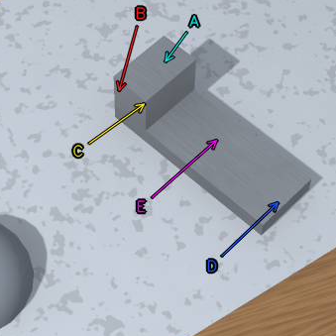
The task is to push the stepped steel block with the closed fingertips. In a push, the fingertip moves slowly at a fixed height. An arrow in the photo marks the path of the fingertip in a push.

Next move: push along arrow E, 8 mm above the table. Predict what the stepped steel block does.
It slides, and turns counterclockwise by about 35° (seen from above).
